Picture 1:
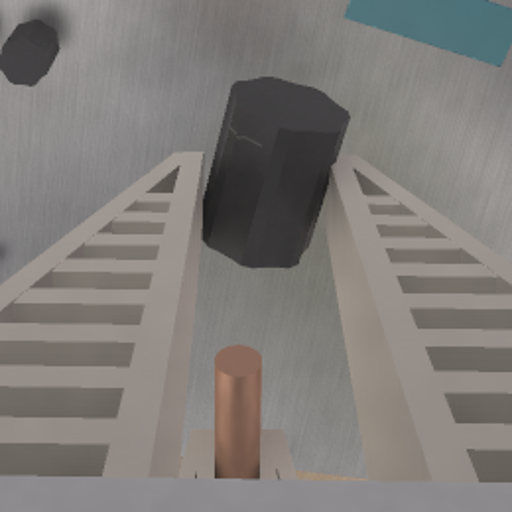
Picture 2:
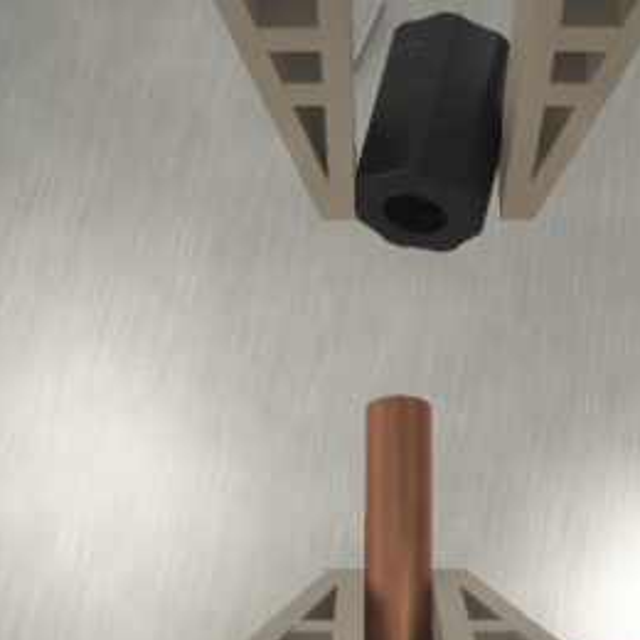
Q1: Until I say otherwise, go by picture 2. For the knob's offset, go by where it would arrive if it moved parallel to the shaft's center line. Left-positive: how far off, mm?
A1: -1.7 mm
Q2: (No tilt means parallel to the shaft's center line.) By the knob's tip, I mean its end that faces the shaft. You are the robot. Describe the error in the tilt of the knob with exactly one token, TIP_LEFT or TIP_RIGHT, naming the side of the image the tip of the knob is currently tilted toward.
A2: TIP_LEFT
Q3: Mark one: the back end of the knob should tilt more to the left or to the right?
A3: left
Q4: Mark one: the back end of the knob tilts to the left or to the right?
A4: right
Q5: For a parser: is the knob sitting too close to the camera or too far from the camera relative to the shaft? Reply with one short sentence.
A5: It is too close to the camera.
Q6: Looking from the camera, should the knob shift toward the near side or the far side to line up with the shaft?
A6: Far side
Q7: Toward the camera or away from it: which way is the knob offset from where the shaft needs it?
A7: Toward
